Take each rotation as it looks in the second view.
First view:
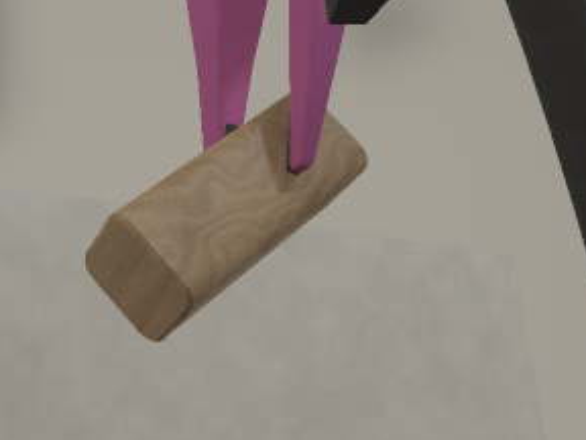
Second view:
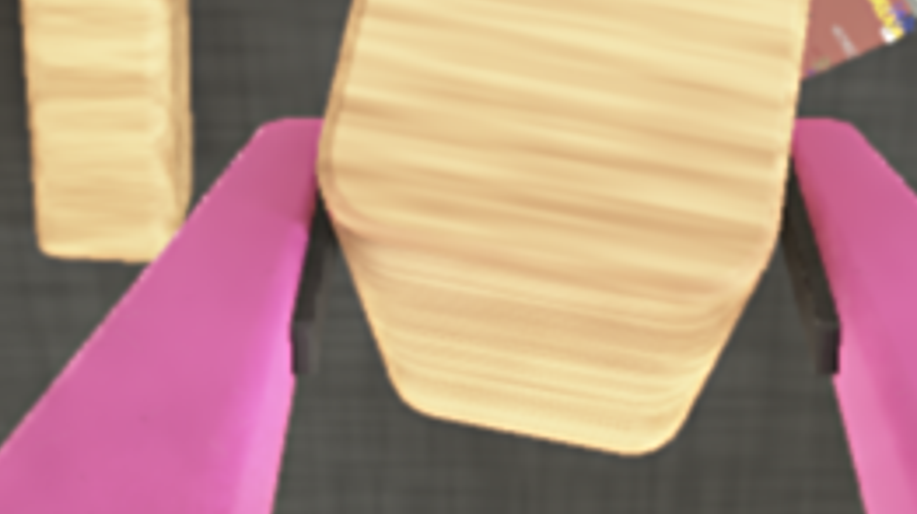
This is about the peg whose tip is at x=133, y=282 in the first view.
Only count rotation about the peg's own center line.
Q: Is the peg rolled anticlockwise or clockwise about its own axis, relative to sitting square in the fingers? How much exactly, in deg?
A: clockwise, 11°
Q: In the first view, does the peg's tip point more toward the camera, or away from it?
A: toward
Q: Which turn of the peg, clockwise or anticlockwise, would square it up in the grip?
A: anticlockwise
